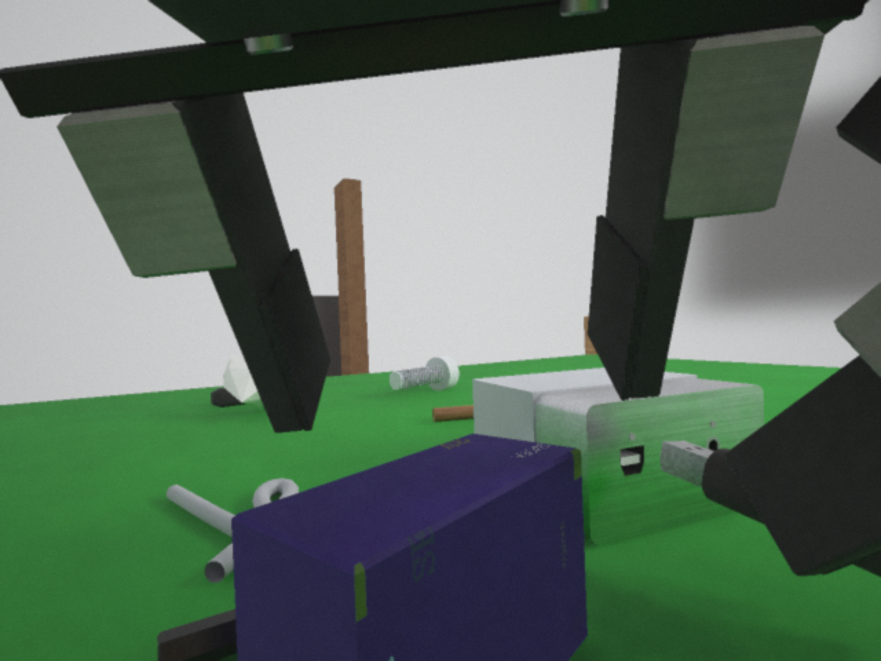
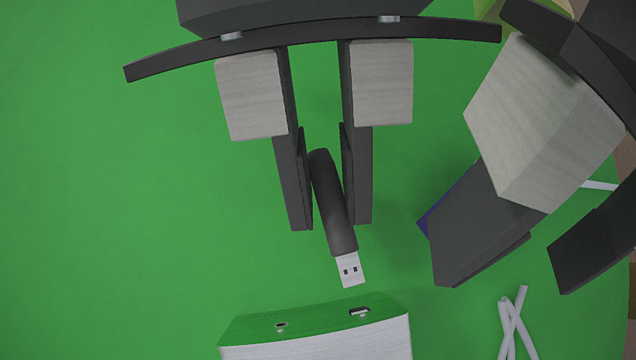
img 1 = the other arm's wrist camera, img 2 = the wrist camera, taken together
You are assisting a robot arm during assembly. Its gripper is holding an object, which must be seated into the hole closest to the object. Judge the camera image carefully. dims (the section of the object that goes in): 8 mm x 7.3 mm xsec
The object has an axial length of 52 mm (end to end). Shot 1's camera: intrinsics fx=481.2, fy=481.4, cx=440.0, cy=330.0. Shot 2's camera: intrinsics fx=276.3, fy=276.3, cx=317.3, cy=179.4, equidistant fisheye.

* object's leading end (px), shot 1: [670, 455]
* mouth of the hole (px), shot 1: [632, 460]
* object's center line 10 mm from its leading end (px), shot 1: [708, 470]
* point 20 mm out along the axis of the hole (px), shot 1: [696, 482]
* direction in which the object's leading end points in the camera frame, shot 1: [-0.44, -0.11, 0.89]
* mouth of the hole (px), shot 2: [358, 310]
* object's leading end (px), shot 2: [354, 284]
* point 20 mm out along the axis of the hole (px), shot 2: [350, 261]
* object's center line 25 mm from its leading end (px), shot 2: [336, 219]
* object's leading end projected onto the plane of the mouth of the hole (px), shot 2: [358, 314]
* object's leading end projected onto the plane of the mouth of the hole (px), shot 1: [634, 444]
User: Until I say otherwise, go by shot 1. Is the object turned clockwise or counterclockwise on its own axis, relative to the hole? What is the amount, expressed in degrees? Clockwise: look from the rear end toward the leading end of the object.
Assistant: 8 deg clockwise
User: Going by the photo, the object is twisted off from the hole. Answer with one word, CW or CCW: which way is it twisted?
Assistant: CW
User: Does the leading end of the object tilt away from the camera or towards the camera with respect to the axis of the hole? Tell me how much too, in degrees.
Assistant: 7 deg towards
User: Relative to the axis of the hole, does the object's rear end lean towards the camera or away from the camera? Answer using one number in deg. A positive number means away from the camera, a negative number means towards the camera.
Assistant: 7
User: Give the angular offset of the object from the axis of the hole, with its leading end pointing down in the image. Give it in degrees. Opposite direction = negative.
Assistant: -5
